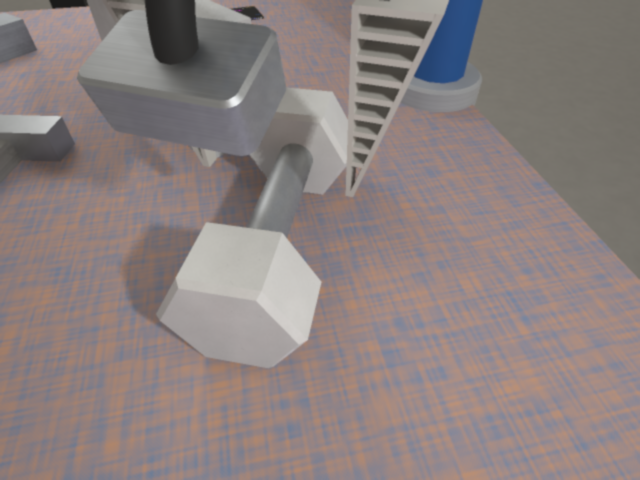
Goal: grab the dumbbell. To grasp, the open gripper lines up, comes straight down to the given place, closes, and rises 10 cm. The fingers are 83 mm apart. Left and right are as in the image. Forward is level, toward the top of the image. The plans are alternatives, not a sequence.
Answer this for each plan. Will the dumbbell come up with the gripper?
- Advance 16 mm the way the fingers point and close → No.
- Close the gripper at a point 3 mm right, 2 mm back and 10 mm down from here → No.
